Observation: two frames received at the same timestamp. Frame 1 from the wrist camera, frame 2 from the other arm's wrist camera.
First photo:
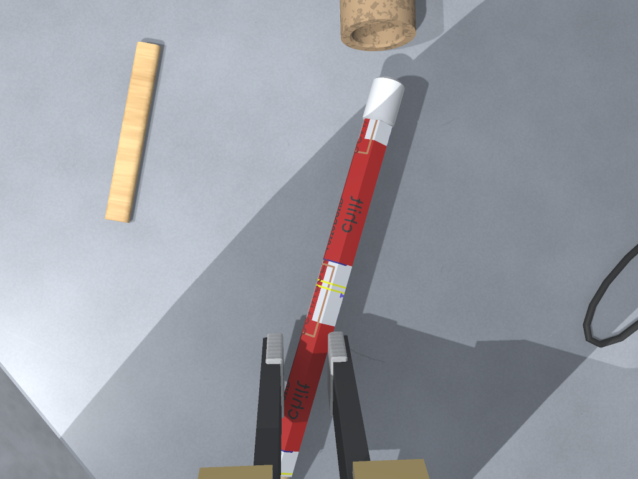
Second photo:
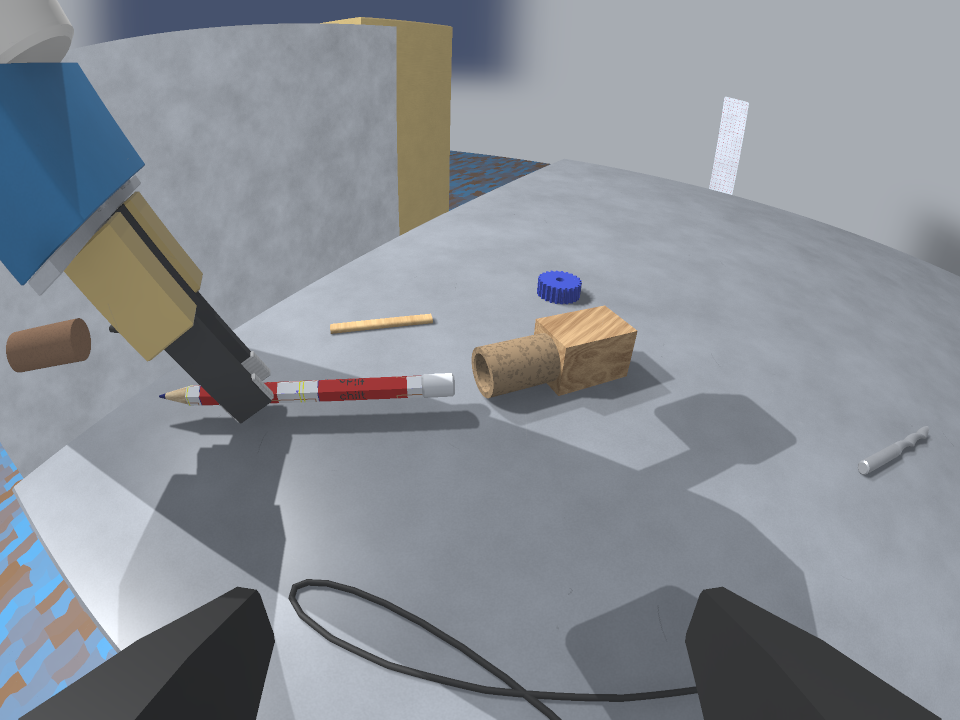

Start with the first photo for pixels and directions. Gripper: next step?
Swing the gripped pencil's tail end 17 degrees right and 3 degrees away from the camera, pivoting on its leading end. Move the gripped pencil 3.3 mm left. Then slide it straight in.
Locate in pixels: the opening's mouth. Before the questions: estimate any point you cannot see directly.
[378, 36]
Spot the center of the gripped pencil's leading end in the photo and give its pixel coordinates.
[389, 82]
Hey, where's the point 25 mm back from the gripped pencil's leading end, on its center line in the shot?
[368, 155]
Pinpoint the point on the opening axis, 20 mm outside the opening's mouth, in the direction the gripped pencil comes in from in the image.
[379, 97]
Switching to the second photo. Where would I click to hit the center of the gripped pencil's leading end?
[454, 384]
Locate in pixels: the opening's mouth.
[482, 372]
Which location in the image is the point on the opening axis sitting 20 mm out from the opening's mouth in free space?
[441, 382]
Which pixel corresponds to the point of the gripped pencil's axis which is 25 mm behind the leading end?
[398, 387]
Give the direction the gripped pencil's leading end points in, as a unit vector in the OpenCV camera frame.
[0.99, -0.05, 0.11]
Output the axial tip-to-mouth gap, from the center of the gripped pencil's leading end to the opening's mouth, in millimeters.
15.0 mm
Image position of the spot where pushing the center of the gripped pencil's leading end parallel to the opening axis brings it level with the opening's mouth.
[485, 377]
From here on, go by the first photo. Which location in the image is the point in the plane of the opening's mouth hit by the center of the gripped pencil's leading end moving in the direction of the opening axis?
[388, 36]
